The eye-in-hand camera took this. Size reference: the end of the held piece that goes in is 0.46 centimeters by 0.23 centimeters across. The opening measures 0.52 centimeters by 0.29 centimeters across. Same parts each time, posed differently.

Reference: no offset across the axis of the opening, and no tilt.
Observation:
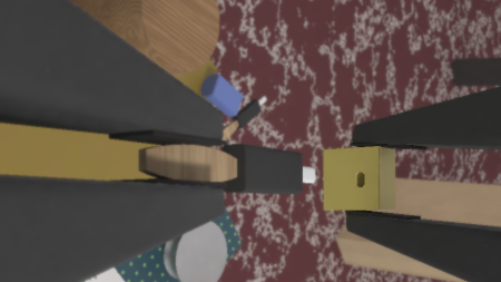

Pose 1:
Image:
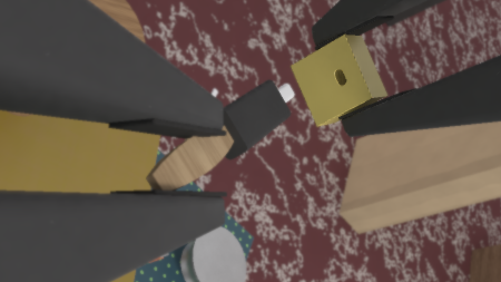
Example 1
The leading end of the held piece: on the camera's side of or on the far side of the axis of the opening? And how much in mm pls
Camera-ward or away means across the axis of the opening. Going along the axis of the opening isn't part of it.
7 mm to the far side
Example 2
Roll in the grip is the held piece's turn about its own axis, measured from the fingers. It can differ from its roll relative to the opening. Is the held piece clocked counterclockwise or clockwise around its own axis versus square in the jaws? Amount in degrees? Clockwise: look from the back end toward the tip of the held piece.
23° counterclockwise
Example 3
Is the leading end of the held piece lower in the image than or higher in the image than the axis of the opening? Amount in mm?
3 mm lower
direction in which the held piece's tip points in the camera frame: [0.37, -0.45, 0.82]

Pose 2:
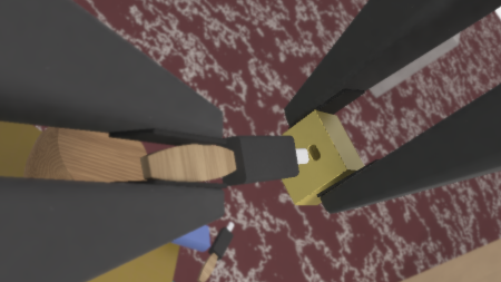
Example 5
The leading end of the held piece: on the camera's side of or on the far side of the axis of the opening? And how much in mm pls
1 mm to the camera's side
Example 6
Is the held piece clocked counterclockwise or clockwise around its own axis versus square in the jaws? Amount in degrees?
7° counterclockwise
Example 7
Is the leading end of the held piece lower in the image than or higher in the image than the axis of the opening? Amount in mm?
1 mm lower
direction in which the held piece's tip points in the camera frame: [0.45, -0.15, 0.88]

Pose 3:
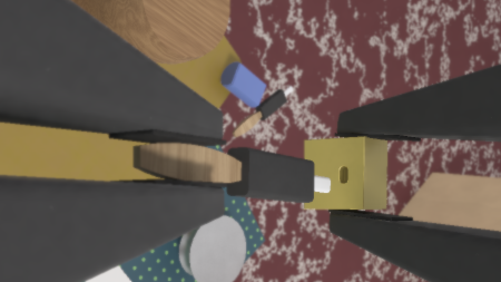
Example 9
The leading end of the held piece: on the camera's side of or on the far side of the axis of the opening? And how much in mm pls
0 mm
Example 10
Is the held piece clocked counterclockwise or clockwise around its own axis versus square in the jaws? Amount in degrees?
0°
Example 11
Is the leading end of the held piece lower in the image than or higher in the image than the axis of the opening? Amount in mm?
3 mm lower
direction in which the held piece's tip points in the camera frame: [0.57, 0.00, 0.82]

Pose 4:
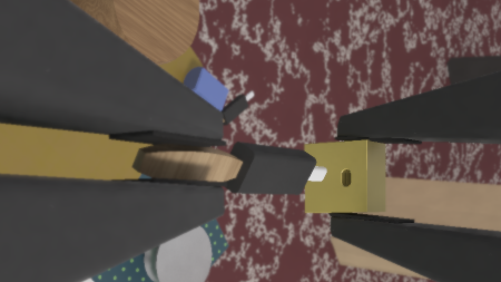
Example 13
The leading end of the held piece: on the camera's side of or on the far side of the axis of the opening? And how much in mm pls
4 mm to the far side
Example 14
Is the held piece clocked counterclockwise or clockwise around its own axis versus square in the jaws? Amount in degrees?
32° clockwise
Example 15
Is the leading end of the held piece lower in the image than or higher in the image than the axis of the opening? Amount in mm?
1 mm higher
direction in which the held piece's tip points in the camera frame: [0.54, -0.06, 0.84]
